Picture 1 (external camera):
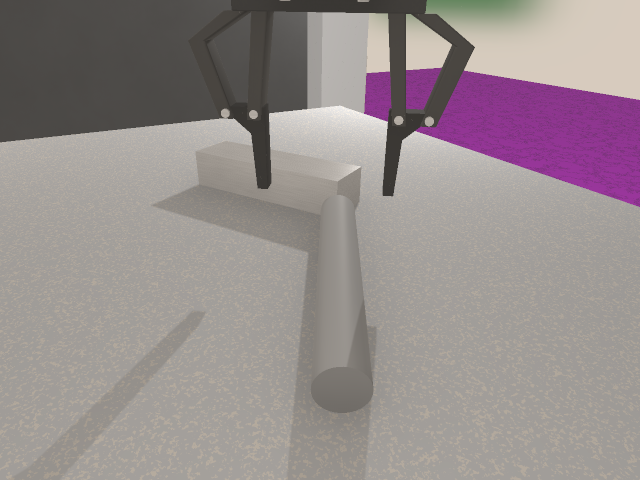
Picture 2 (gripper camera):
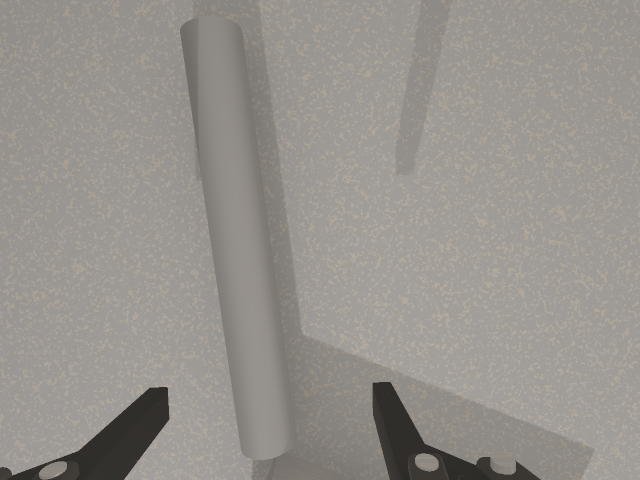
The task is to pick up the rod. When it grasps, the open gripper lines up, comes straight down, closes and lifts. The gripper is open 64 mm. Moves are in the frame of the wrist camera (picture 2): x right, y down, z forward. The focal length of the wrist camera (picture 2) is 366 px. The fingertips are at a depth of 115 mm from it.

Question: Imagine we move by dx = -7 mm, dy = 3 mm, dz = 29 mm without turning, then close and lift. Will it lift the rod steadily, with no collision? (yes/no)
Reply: yes

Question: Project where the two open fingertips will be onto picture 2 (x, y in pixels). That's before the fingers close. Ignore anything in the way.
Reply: (182, 377) and (345, 373)

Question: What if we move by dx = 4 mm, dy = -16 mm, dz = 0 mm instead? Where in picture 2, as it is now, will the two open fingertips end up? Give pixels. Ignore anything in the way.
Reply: (181, 351) and (385, 346)

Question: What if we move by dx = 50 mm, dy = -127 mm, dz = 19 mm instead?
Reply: (327, 31) and (502, 26)

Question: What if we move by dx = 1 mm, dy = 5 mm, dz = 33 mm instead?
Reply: (204, 378) and (362, 374)
